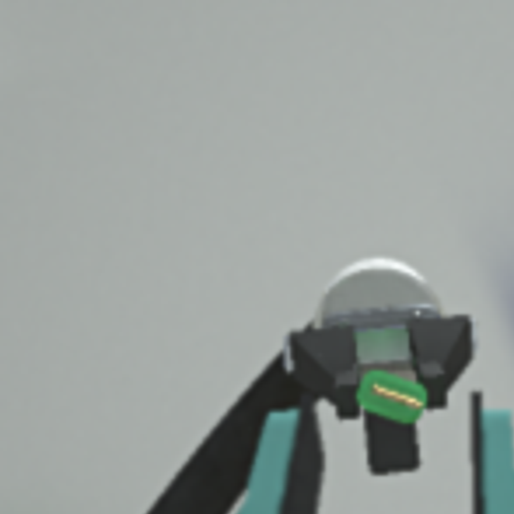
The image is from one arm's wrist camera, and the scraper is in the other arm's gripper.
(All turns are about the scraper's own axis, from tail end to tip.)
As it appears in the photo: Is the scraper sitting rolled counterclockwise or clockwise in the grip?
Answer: Clockwise

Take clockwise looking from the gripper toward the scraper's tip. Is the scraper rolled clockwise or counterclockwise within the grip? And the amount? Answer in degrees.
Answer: 26 deg counterclockwise
